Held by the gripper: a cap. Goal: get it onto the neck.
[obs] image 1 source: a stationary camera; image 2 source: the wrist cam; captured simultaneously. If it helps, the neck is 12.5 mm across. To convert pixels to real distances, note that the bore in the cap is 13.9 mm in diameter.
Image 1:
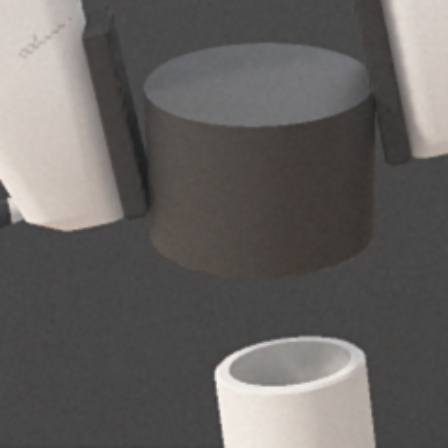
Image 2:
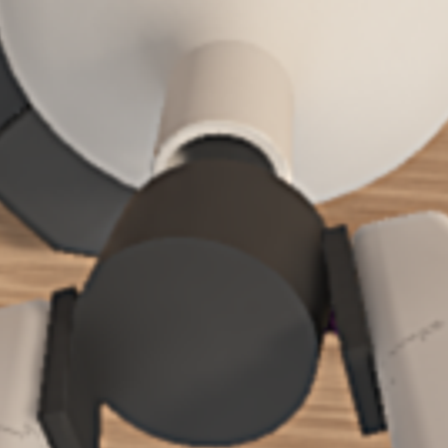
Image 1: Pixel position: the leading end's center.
[262, 233]

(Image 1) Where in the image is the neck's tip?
[289, 363]

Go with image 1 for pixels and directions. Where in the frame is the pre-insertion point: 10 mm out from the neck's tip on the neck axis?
[275, 249]

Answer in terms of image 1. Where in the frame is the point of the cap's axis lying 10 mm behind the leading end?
[259, 119]

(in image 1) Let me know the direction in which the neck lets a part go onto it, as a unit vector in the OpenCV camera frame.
[0.14, 0.93, 0.33]

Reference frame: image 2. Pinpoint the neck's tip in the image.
[220, 183]

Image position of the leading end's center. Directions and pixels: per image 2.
[224, 260]

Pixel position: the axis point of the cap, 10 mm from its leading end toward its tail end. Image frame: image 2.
[201, 325]

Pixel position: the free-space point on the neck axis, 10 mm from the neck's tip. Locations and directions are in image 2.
[212, 247]

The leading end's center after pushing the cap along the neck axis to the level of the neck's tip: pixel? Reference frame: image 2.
[232, 187]

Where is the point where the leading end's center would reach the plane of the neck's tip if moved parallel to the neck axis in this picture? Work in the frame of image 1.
[278, 362]

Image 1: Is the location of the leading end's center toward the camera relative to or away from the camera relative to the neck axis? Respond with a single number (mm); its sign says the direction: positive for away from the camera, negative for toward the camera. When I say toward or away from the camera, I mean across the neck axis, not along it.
0.6

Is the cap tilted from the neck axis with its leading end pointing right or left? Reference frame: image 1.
Left

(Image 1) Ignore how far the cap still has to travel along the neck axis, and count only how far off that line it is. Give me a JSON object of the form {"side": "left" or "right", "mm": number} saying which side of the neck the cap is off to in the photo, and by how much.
{"side": "left", "mm": 0.9}

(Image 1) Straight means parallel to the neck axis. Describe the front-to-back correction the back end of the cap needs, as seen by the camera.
Leaning away from the camera

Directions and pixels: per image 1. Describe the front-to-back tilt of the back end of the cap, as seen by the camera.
Leaning toward the camera
